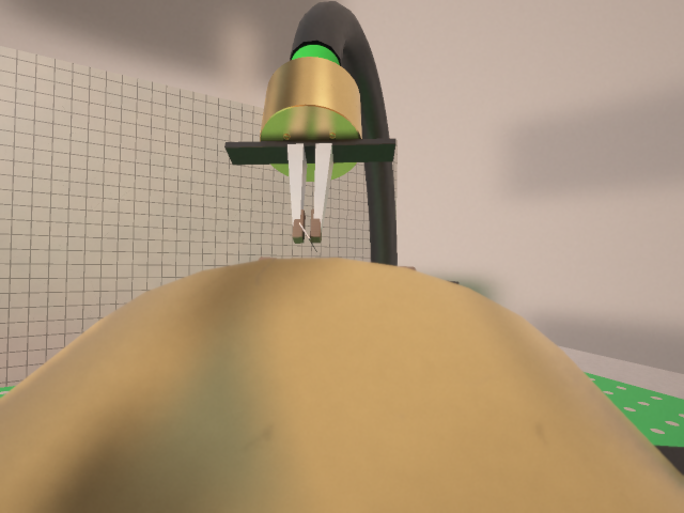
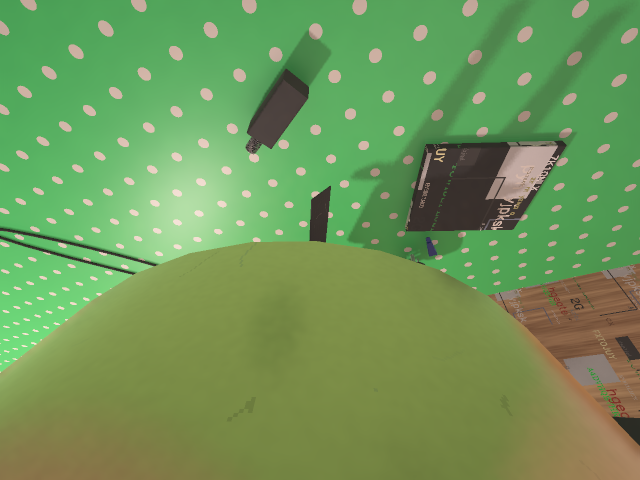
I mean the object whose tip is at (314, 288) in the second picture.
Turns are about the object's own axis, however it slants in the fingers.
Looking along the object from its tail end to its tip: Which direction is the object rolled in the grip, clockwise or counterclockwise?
clockwise
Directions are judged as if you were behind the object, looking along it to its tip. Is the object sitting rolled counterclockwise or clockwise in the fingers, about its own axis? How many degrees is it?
clockwise, 32°
